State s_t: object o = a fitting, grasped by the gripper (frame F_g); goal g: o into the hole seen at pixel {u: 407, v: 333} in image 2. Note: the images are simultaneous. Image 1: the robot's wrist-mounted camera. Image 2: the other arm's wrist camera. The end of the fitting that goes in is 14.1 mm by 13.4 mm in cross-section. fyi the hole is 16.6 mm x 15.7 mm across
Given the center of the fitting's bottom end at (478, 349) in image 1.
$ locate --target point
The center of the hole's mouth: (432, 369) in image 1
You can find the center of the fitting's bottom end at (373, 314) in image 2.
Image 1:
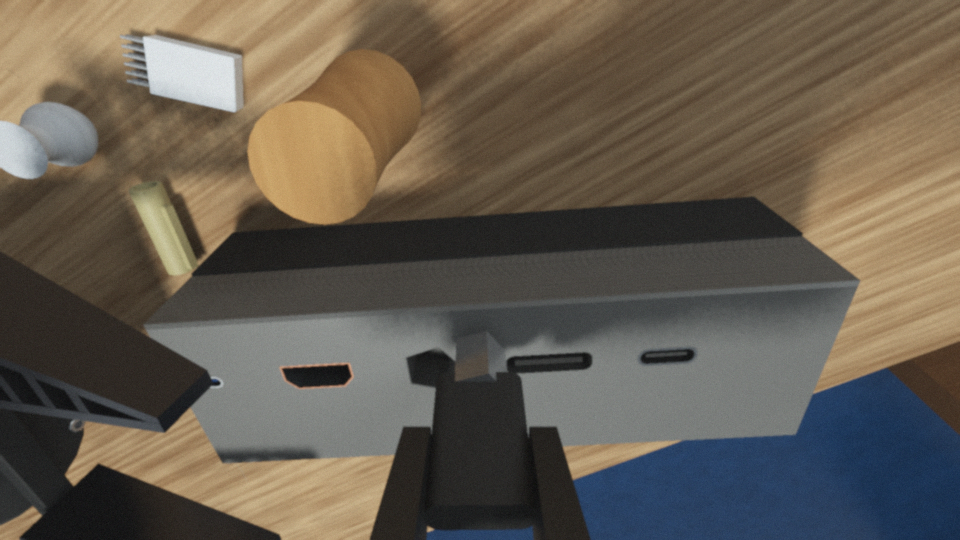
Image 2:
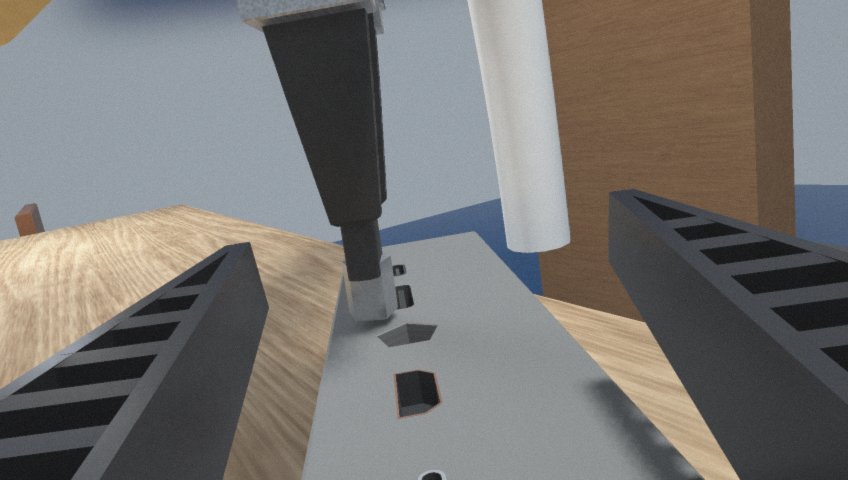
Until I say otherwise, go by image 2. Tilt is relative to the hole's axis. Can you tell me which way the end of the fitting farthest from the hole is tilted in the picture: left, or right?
Right
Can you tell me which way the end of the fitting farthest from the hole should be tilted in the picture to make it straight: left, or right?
Left
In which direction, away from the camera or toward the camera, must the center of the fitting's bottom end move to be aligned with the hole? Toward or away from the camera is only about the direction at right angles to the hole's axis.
Toward
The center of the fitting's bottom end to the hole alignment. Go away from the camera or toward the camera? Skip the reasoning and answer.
Toward
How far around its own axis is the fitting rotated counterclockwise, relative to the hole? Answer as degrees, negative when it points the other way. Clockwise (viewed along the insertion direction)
-4
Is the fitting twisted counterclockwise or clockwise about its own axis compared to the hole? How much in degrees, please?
Clockwise, 4°
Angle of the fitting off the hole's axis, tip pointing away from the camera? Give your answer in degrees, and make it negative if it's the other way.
0
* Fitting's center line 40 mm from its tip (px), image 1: (480, 484)
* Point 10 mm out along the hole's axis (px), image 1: (429, 395)
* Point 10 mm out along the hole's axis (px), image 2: (401, 297)
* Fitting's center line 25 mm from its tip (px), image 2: (360, 228)
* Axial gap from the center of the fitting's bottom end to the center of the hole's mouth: 2.3 mm
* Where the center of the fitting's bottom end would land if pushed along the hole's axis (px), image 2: (374, 321)
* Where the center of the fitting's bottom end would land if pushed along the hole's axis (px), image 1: (478, 344)
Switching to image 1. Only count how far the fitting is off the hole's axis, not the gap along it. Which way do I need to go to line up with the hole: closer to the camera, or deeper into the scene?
Deeper into the scene.
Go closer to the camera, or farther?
Farther.
